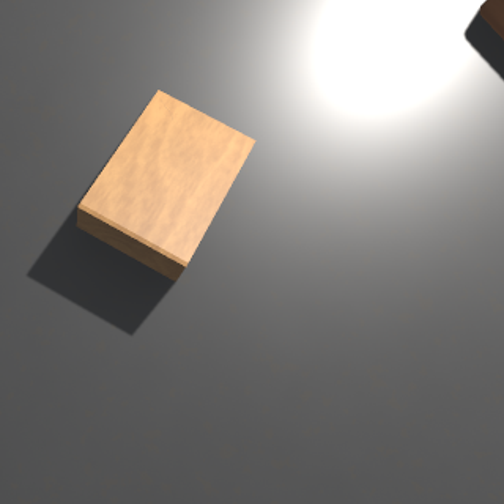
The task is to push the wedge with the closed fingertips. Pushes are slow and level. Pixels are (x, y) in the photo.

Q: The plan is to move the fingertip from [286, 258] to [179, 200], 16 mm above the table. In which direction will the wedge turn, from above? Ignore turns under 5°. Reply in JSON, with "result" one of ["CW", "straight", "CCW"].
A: {"result": "straight"}
